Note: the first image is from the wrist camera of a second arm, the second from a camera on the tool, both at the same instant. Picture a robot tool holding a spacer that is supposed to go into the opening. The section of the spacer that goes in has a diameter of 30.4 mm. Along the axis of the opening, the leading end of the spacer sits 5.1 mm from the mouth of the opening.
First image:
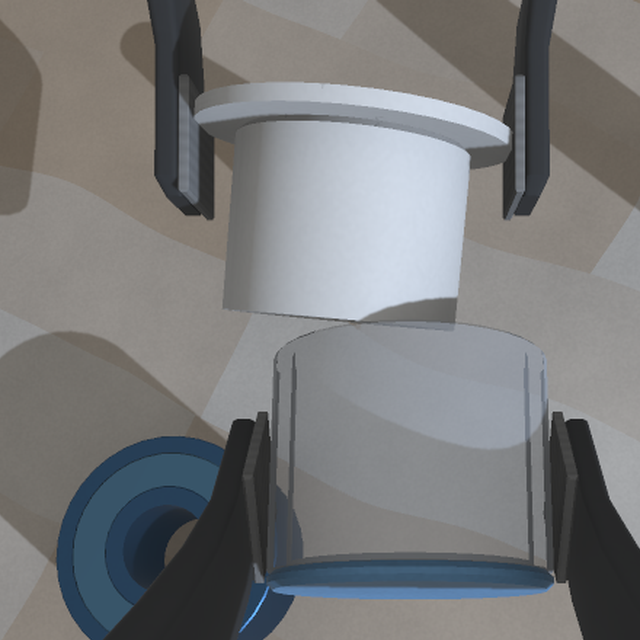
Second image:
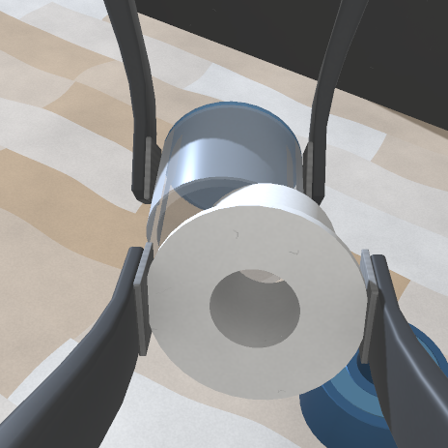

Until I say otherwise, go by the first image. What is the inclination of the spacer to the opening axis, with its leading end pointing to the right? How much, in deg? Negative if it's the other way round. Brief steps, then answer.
Leading end at (339, 320)
20 mm back along its center line: (352, 166)
If it were straight, that would be at (341, 181)
The difference has a component of 12.0 px to the right
At about 7.53 px/mm, that's 12.0 / 7.53 = 1.6 mm
Its back end leans asin(1.6 / 20) = 5° that way, so its leading end points to the left
Final answer: -5

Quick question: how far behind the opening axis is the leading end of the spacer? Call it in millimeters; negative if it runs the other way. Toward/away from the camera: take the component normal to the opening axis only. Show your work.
The first image: leading end at (339, 320), opening at (410, 363)
The second image: leading end at (267, 249), opening at (225, 240)
Let g be the gap along the axis, d the offset away from the first image's camera, and s the offset to the right in the first image
s ≈ -9.4 mm
In the first image it looks 5.7 mm out along the axis: 0.96 g - 0.29 d - 0.01 s = 5.7
In the second image it looks 1.1 mm out along the axis: 0.69 g + 0.72 d + 0.08 s = 1.1
Solving: g = 5.1 mm, d = -2.3 mm
Final answer: -2.3

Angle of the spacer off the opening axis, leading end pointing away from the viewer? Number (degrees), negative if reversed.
19
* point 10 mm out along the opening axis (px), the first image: (410, 292)
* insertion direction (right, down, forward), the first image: [0.00, 0.97, -0.24]
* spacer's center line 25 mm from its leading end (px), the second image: (254, 309)
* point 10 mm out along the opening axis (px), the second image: (223, 272)
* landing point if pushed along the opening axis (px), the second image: (267, 233)
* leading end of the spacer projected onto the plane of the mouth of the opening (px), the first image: (338, 357)

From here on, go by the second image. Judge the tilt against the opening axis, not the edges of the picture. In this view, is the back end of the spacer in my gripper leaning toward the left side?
Yes

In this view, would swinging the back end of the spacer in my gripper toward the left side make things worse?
Yes

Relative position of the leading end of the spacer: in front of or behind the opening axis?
in front

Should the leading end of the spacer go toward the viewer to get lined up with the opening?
no
